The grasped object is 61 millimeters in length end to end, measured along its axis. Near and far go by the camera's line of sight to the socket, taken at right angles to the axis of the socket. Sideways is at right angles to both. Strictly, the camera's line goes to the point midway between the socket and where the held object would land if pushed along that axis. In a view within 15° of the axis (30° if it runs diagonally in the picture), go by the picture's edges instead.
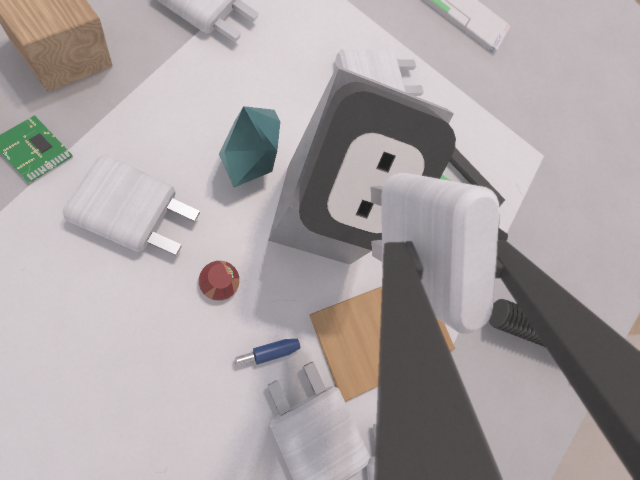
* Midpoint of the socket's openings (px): (375, 186)
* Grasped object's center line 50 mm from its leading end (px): (453, 254)
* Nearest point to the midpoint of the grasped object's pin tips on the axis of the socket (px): (379, 198)

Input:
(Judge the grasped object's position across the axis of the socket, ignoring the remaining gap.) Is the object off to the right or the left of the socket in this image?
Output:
The left

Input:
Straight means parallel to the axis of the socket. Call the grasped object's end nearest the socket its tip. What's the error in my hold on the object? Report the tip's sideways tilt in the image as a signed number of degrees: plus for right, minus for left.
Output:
-22°

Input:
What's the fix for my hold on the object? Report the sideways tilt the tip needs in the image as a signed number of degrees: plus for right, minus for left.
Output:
22°
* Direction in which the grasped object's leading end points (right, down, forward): [-0.34, -0.24, 0.91]

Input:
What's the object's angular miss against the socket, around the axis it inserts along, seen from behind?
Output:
20 degrees counterclockwise

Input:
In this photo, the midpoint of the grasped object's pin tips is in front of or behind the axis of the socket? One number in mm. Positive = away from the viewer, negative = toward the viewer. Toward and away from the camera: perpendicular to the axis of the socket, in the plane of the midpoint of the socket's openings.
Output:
8.7

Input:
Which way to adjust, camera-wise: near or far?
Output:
Near.
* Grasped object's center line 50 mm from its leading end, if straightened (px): (400, 296)
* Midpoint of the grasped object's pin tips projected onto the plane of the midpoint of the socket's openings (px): (370, 208)
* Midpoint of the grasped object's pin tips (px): (375, 221)
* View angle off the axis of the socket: 24°

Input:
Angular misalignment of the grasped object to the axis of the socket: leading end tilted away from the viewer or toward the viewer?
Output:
Away

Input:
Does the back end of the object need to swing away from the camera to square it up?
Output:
Yes

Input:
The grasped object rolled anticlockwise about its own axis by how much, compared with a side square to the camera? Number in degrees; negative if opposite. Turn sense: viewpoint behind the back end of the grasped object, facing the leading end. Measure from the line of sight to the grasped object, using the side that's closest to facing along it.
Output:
28
